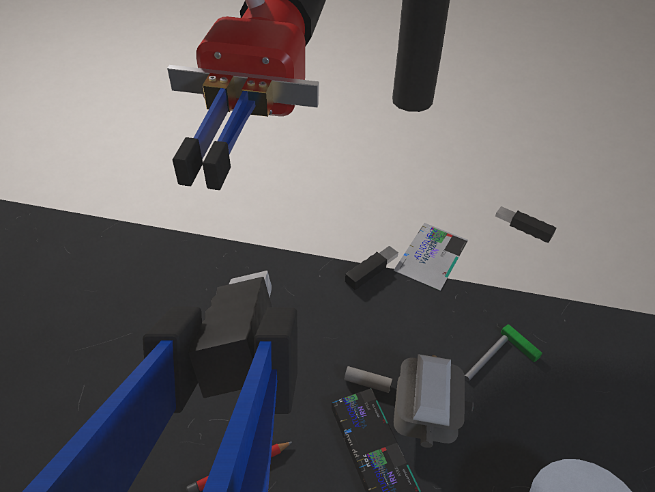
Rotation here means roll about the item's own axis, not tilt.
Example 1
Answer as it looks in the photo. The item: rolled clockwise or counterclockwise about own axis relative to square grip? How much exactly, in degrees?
Counterclockwise, 13°
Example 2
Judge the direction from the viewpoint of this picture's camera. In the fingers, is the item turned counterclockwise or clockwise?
Counterclockwise
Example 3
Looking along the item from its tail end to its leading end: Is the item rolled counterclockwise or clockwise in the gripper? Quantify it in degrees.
Counterclockwise, 13°
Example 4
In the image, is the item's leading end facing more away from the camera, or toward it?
Away
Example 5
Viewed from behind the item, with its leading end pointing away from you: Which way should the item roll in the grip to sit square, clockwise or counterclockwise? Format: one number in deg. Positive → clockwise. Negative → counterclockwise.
13
